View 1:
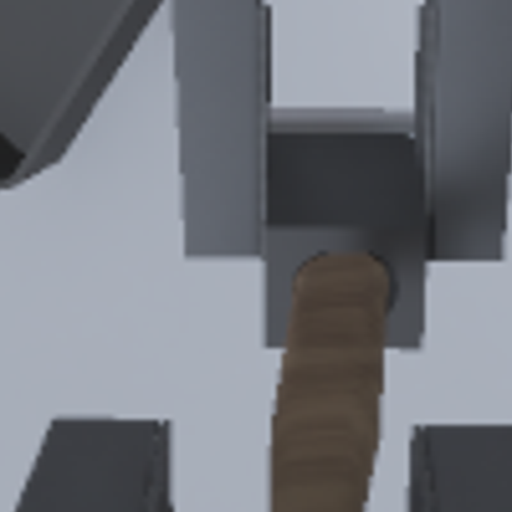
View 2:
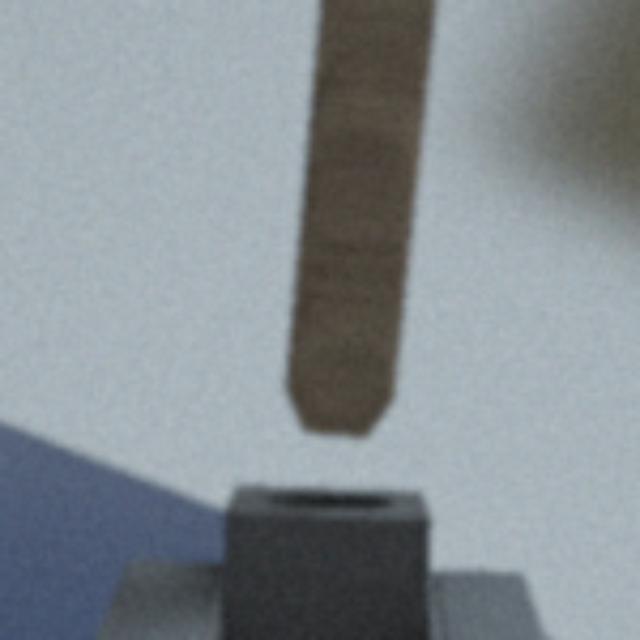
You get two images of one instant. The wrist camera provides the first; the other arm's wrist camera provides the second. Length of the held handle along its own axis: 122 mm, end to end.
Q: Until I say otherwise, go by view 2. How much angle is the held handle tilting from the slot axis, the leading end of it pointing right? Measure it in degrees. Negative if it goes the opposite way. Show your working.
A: Leading end at [335, 434]
30 mm back along its center line: [366, 124]
If it were straight, that would be at [346, 123]
The difference has a component of 20.0 px right
At about 10.44 px/mm, that's 20.0 / 10.44 = 1.9 mm
Its rear end leans asin(1.9 / 30) = 4° that way, so its leading end points left
=> -4

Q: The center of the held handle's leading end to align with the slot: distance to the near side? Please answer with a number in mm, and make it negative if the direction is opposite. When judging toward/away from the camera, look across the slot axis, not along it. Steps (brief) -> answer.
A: View 2: leading end at [335, 434], slot at [328, 500]
View 1: leading end at [343, 270], slot at [345, 289]
Let g be the gap along the axis, d the offset away from view 2's camera, and s the offset to the right in view 2
s ≈ 0.5 mm
In view 2 it looks 6.6 mm out along the axis: 0.98 g + 0.18 d = 6.6
In view 1 it looks -2.3 mm out along the axis: 0.41 g + 0.91 d - 0.06 s = -2.3
Solving: g = 7.8 mm, d = -6.0 mm
=> -6.0

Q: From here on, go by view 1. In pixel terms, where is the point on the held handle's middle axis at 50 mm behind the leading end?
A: [320, 479]

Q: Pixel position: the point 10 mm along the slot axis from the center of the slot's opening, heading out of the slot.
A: [346, 322]

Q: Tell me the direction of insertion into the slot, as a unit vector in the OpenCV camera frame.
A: [0.00, -0.45, 0.89]

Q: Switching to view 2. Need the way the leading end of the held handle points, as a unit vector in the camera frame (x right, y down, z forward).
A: [-0.10, 0.98, 0.18]

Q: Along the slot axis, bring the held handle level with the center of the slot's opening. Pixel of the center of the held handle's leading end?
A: [333, 511]

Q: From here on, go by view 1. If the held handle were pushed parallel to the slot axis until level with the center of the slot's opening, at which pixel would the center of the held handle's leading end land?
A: [342, 245]

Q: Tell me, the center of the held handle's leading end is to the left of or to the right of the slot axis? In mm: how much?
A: Left, 0.1 mm
